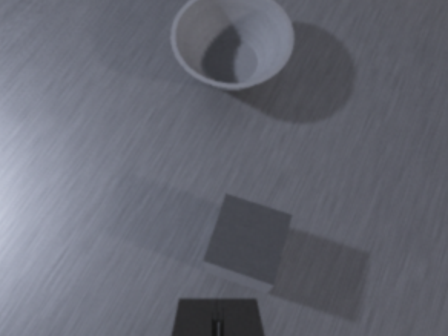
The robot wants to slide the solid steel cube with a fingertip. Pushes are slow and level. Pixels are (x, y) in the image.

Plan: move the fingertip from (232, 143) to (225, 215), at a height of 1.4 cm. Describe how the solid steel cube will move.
It slides, and turns counterclockwise by about 20° (seen from above).
